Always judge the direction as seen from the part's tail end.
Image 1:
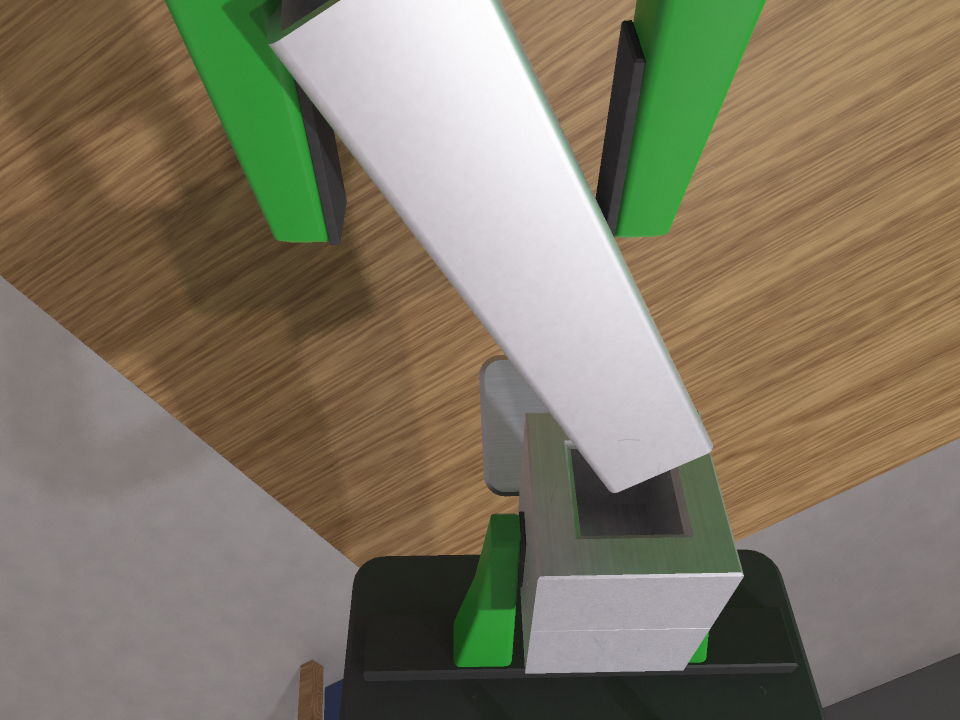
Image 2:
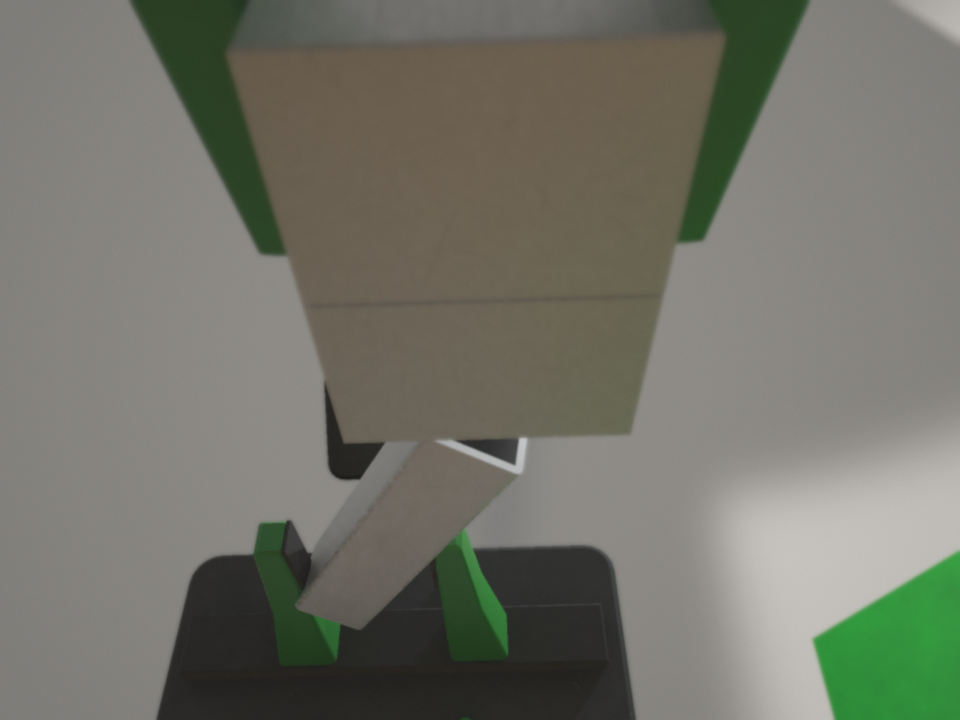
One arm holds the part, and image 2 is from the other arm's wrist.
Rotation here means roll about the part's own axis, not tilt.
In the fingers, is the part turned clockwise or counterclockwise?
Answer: Counterclockwise
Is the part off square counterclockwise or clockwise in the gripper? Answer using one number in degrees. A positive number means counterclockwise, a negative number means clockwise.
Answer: +11
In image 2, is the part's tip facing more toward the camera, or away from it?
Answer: Toward
